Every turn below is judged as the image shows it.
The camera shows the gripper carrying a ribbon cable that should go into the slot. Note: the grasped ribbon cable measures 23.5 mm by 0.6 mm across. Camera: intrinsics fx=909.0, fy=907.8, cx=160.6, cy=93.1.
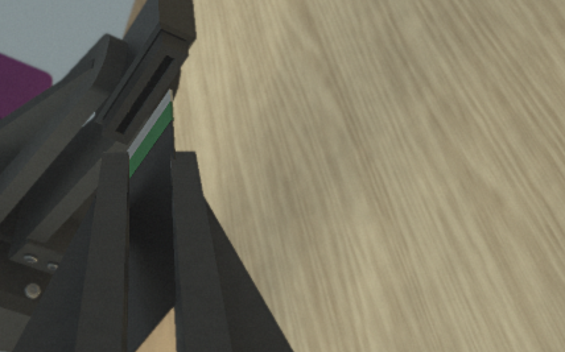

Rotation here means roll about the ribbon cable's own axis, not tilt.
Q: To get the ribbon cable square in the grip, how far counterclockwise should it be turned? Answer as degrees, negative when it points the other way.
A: 29
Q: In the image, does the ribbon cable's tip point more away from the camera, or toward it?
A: Away
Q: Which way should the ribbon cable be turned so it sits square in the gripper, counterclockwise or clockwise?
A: Counterclockwise
